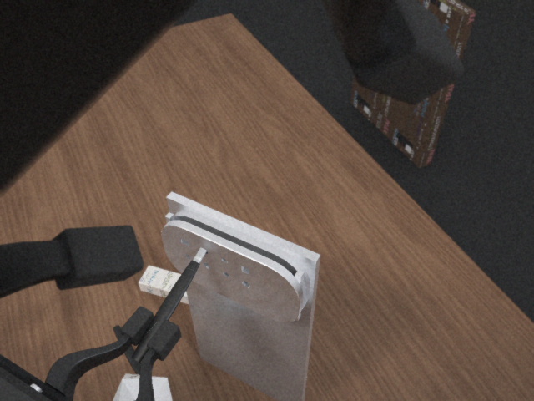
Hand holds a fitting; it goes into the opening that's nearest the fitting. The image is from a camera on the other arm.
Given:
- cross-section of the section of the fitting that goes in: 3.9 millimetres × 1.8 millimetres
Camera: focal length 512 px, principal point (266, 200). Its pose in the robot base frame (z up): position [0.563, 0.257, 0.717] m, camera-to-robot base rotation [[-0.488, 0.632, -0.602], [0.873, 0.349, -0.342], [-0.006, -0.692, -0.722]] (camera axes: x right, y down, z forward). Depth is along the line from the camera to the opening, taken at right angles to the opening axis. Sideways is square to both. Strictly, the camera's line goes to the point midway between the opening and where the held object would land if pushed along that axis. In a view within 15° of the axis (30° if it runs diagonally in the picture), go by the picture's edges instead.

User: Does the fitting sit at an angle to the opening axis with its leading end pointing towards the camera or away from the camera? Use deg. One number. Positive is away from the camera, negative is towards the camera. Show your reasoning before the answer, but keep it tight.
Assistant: If it were straight, the fitting would be seen about 62° from end-on
It's seen about 77° from end-on
Its rear end leans 77 - 62 = 15° away from the camera, so its leading end points towards the camera
Final answer: -15
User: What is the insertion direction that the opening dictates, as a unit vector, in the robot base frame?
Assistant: [-1.00, 0.00, 0.00]
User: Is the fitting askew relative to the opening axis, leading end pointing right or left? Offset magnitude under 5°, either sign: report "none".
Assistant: left
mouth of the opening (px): (204, 251)
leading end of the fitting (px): (203, 249)
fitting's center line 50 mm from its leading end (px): (148, 339)
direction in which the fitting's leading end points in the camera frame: [0.47, -0.80, 0.37]
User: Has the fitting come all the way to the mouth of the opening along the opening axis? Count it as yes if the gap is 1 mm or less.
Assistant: yes
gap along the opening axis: 0.6 mm
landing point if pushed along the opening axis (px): (204, 248)
